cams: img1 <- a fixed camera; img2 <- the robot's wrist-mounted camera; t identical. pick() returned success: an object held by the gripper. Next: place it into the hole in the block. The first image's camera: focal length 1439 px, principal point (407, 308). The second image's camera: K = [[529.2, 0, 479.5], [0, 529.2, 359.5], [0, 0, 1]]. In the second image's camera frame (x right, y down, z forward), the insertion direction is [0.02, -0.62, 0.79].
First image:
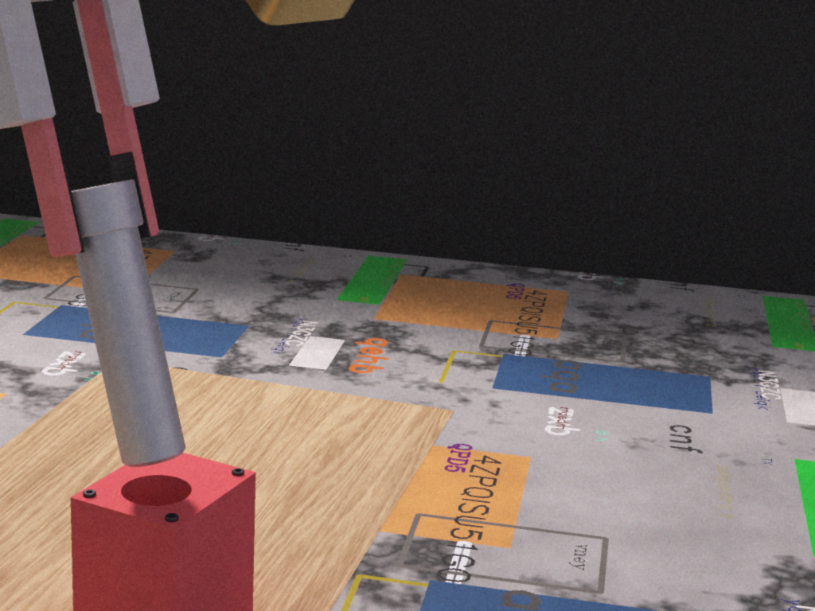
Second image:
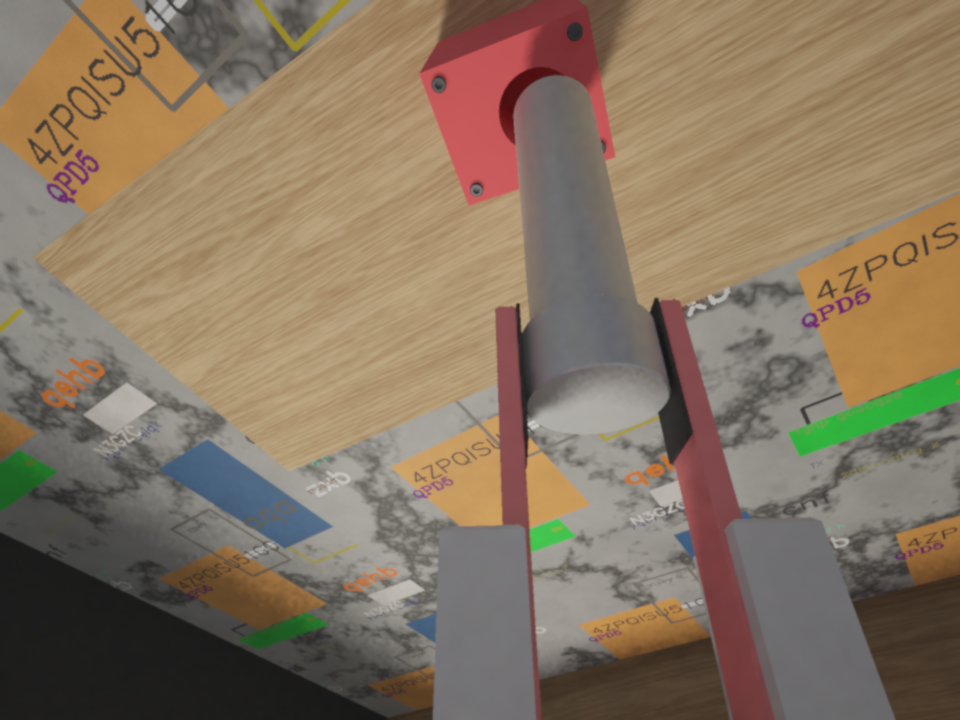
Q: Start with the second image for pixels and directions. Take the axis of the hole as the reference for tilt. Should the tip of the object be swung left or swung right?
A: It should be swung right.

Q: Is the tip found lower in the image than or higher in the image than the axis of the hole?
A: higher

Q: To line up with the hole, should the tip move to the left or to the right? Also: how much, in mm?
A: 3 mm left

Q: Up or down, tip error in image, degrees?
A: Up 18°

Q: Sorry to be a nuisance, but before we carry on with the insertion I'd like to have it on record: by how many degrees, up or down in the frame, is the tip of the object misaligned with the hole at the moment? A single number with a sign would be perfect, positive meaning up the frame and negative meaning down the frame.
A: +18°

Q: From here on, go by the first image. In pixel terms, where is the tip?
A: (154, 458)

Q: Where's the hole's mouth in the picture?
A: (156, 490)

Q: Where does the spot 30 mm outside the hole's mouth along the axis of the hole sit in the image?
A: (156, 423)

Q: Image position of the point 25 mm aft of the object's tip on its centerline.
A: (141, 399)

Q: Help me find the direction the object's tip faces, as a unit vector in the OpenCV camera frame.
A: [0.19, 0.97, 0.13]

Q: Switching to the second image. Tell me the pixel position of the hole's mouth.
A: (538, 111)

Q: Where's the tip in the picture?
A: (552, 111)

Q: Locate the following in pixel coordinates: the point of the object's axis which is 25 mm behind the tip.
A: (559, 157)

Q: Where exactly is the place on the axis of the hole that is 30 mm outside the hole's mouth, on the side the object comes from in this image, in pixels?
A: (543, 134)

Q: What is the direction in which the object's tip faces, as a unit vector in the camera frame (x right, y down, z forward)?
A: [-0.01, -0.83, 0.56]

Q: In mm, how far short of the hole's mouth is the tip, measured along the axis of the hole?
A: 17 mm

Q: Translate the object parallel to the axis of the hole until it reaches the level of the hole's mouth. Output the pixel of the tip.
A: (548, 100)

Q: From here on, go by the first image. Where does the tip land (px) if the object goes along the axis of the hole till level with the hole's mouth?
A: (155, 495)
